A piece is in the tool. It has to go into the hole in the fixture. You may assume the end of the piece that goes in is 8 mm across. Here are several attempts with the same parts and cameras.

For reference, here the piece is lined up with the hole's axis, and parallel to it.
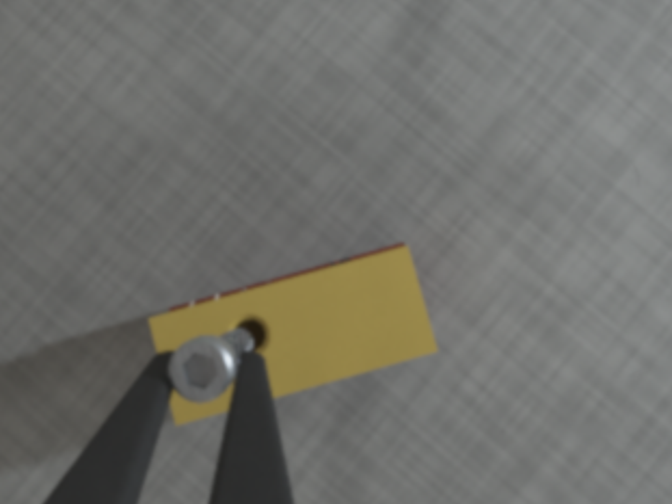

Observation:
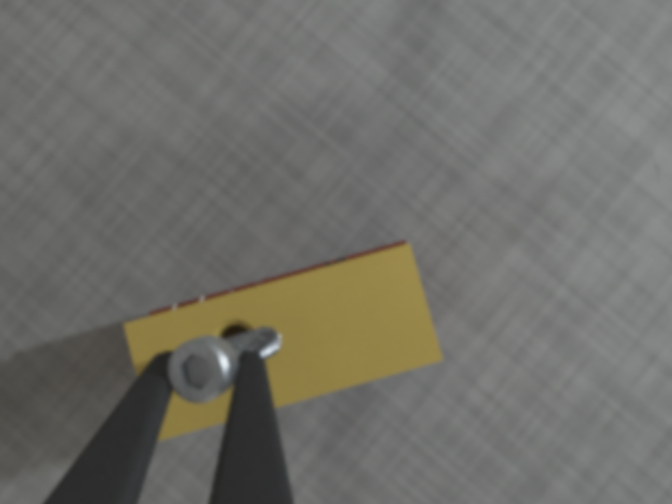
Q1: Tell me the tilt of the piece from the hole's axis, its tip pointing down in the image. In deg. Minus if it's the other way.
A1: -1

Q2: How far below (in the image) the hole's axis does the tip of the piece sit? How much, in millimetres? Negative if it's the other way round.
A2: -0.5

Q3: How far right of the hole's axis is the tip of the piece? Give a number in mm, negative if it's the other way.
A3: 8.4
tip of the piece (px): (266, 341)
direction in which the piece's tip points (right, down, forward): [0.16, 0.06, 0.99]

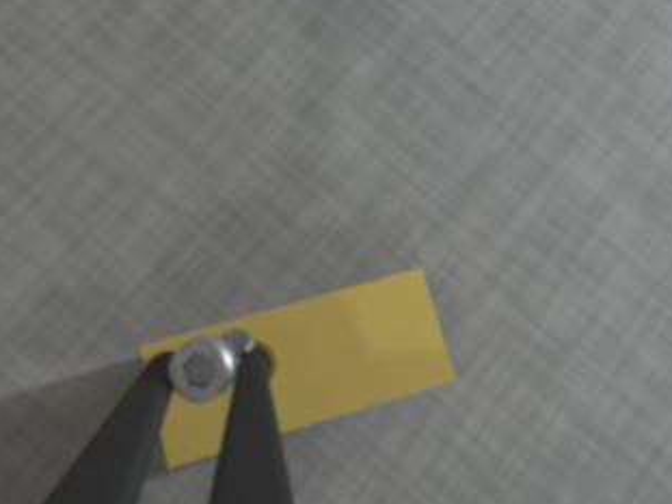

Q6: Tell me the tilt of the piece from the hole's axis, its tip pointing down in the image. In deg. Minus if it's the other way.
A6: -9

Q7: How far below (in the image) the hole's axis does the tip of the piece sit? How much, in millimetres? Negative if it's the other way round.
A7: -5.3

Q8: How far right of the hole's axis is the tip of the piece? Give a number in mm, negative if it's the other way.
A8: -3.9
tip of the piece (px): (238, 343)
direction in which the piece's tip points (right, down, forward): [0.00, 0.08, 1.00]

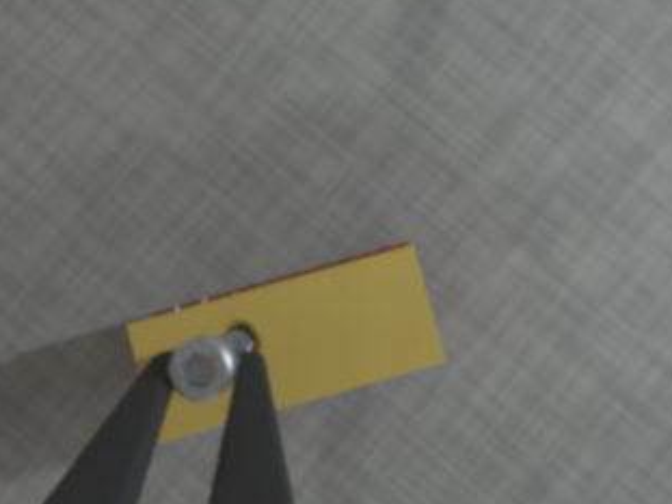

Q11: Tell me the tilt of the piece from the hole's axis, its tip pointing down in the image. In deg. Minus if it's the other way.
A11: 0

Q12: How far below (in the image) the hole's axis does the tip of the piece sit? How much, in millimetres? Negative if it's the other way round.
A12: 0.0

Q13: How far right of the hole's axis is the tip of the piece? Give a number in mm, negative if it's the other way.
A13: 0.1
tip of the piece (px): (237, 344)
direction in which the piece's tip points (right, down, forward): [0.00, 0.09, 1.00]

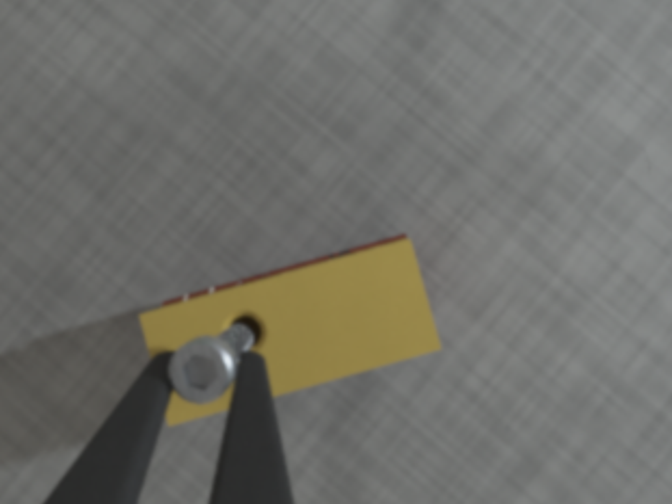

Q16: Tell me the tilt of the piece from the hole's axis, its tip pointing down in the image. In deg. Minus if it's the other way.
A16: 0

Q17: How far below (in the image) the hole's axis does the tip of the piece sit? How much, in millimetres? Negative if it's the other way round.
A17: 0.4

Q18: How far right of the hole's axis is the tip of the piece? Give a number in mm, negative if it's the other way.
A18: 0.0
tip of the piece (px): (238, 339)
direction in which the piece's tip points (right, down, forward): [0.00, 0.05, 1.00]
